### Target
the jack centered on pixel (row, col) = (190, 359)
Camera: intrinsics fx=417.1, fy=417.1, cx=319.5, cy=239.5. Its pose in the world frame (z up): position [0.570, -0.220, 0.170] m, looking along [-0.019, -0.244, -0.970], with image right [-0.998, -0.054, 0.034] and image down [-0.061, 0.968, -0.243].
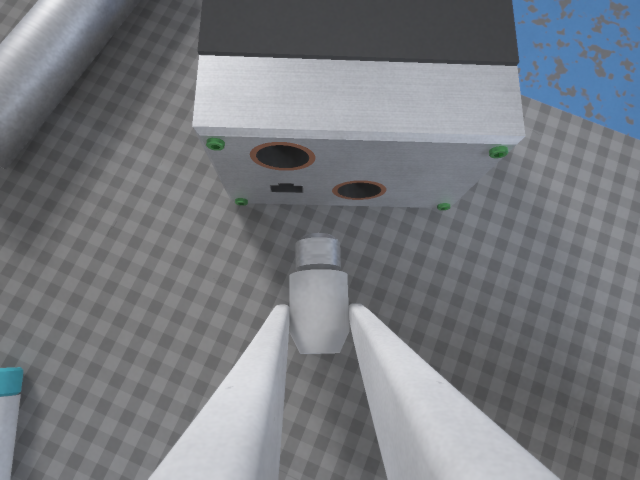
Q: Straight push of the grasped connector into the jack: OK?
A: Not yet. Tilt the grasped connector's rear end 2 degrees left and 3 degrees farther from the camera, pivoting on its leading end. Shift the grasped connector 1.5 cm right and 0.4 cm farther from the camera. Then slide it straight in.
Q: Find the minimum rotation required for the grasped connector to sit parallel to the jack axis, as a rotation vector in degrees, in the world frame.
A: [-3, 0, -2]
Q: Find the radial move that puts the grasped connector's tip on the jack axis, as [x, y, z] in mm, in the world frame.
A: [-15.4, -0.6, -2.4]
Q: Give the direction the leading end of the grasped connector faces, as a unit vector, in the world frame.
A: [0.07, -1.00, -0.05]
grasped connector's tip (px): [317, 237]
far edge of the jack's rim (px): [358, 198]
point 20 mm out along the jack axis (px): [359, 242]
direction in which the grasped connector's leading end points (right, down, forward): [-0.02, -0.96, 0.29]
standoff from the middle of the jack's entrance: 1.9 cm
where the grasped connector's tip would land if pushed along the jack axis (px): [318, 187]
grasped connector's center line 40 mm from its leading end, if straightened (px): [315, 352]
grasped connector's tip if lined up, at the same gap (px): [359, 240]
